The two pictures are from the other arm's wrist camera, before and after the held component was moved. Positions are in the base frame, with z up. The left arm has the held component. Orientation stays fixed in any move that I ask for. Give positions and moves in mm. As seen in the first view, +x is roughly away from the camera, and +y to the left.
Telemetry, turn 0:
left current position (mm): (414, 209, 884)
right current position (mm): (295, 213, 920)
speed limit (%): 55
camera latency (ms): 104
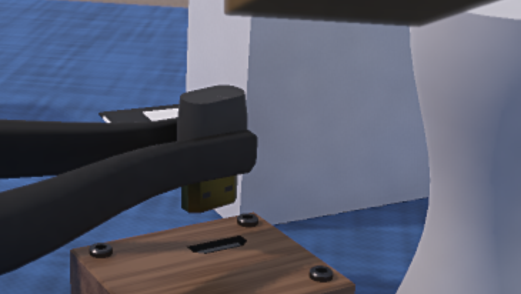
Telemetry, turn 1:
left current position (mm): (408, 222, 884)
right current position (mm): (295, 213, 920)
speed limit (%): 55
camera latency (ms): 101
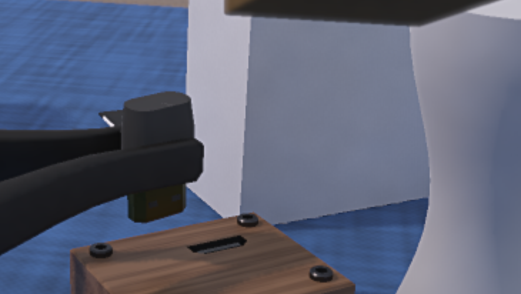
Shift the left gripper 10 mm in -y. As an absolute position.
(408, 212, 884)
